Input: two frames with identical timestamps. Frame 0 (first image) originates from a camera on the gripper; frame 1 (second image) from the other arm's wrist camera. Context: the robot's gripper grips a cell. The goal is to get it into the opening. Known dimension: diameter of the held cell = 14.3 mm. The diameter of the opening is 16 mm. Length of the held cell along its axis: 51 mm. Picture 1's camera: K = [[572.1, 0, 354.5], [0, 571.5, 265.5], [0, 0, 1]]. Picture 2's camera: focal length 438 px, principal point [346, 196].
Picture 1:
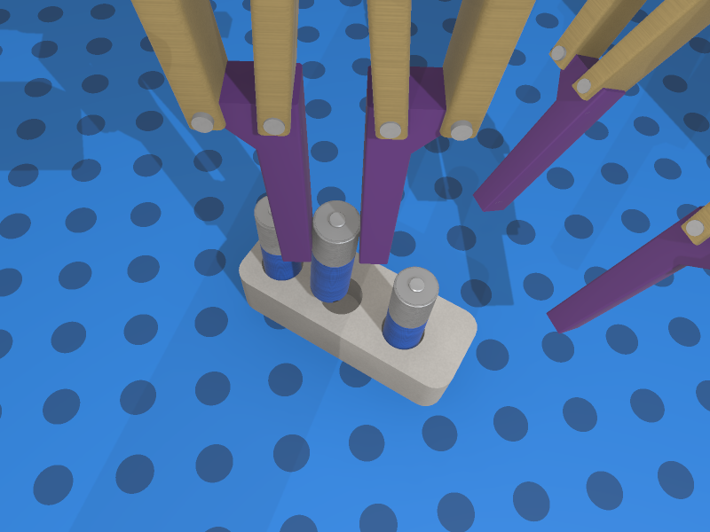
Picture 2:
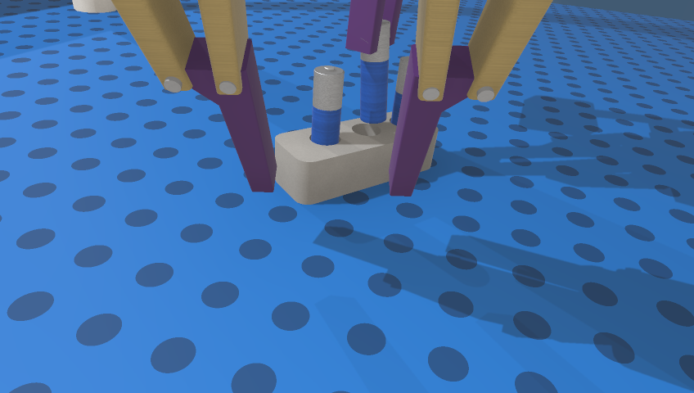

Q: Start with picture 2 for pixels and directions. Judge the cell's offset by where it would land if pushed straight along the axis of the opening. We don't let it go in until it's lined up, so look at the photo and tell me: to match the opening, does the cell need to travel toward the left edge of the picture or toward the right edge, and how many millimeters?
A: Toward the left edge, 3.0 mm
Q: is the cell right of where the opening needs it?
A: yes
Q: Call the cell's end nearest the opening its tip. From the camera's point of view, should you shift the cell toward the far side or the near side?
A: The near side
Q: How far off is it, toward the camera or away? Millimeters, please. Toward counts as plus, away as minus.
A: -3.8 mm
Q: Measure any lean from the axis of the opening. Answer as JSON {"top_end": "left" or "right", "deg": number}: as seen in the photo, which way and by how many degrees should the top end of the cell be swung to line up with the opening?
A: {"top_end": "right", "deg": 5}
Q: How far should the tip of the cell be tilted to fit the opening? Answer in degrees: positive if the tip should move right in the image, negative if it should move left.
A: -5°
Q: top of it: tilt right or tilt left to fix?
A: right
